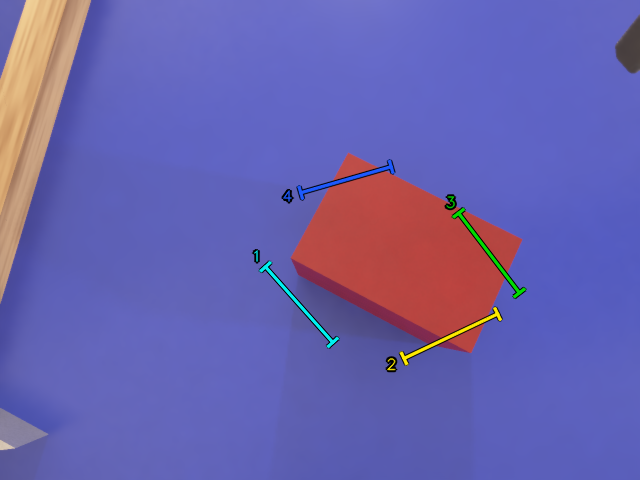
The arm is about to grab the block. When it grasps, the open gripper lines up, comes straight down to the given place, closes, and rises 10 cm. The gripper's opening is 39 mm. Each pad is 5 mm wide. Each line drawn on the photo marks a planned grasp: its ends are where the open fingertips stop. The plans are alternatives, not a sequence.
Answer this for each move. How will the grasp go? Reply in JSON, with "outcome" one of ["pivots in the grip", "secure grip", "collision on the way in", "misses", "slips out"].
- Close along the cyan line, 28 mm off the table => {"outcome": "misses"}
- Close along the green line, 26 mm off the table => {"outcome": "slips out"}
